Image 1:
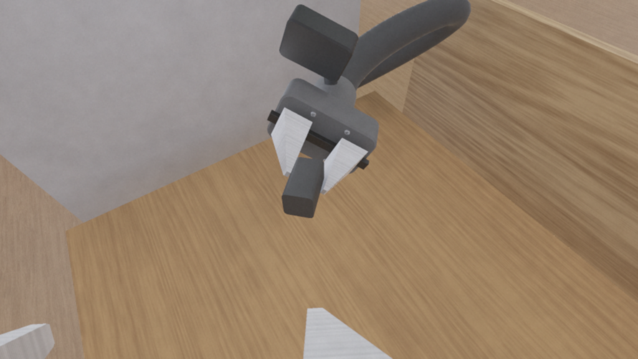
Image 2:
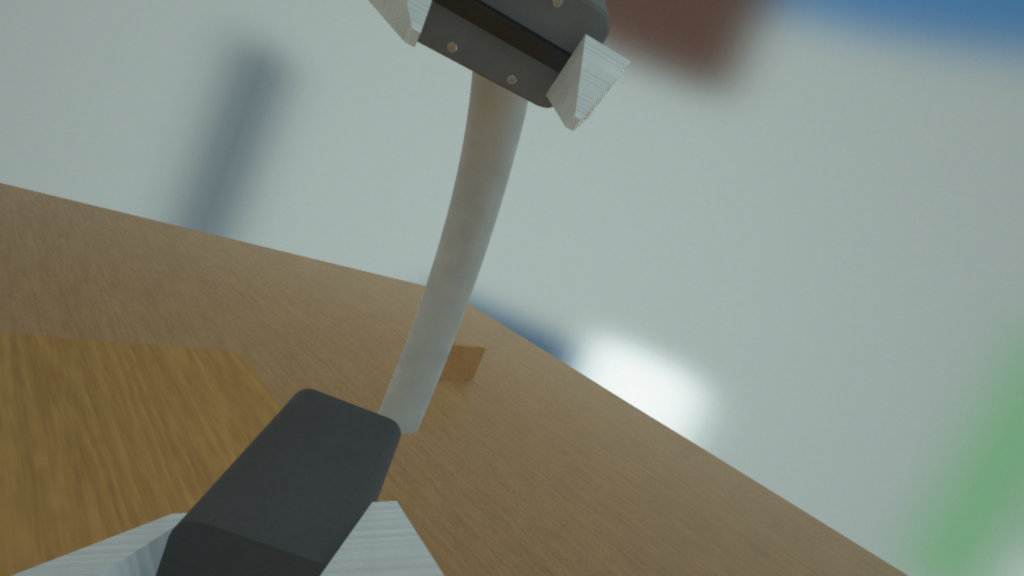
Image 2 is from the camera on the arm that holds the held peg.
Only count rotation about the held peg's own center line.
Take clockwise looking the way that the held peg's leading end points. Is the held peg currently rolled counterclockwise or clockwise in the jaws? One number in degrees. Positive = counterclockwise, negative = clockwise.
-27
